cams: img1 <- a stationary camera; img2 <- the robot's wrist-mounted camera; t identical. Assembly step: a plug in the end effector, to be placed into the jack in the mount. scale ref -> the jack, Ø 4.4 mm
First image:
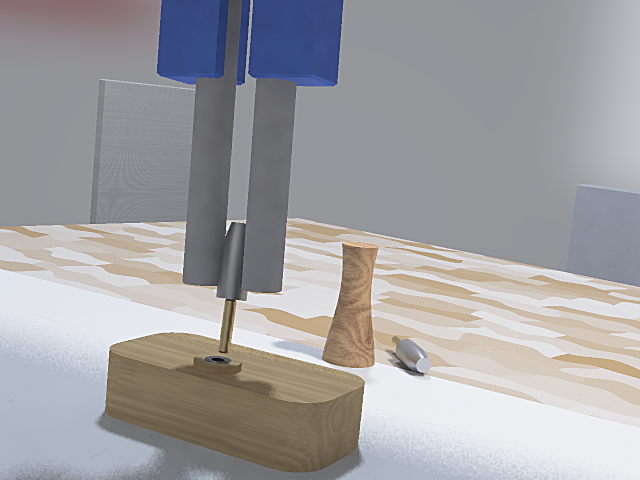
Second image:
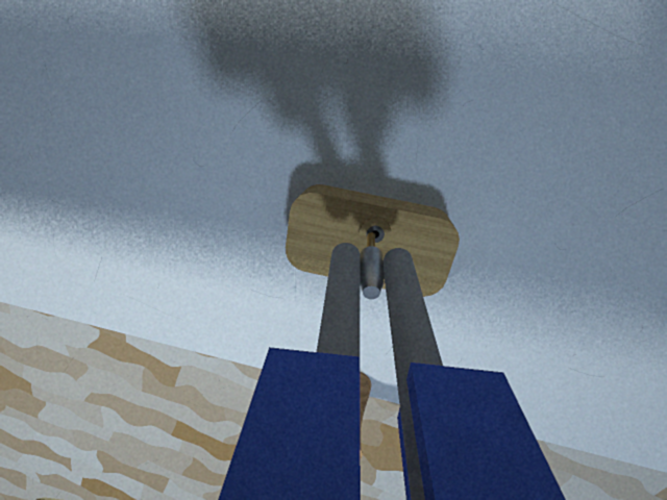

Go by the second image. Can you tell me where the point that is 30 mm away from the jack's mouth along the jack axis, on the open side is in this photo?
[374, 257]

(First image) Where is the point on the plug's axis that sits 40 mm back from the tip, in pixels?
[239, 234]

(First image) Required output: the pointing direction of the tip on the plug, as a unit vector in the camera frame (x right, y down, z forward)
[-0.13, 0.99, -0.07]

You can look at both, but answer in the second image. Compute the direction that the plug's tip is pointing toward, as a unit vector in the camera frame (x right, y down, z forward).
[0.09, -0.55, 0.83]

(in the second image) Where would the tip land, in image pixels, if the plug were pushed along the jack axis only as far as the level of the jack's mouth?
[371, 233]

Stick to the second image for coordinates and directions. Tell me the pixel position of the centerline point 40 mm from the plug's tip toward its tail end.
[371, 287]

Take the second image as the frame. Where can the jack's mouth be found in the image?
[375, 234]

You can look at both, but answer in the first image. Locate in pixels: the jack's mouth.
[217, 359]

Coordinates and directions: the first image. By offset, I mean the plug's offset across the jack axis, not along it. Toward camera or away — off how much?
1.0 mm toward the camera.

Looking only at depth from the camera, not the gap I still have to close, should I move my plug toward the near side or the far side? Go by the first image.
Toward the far side.

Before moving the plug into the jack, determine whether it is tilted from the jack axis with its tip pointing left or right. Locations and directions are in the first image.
left

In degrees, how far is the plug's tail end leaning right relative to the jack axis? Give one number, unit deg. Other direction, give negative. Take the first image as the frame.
3

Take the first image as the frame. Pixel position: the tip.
[223, 352]

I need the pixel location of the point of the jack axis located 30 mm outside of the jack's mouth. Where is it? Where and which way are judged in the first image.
[225, 271]

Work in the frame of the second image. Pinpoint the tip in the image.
[371, 235]

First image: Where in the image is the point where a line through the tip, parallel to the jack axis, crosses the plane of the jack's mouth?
[223, 361]

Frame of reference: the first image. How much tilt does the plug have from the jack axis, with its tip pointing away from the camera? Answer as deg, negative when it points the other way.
-11

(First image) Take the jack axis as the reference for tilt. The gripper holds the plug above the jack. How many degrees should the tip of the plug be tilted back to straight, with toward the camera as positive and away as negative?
-11°

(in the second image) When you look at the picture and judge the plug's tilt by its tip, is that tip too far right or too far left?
The tip is too far left.
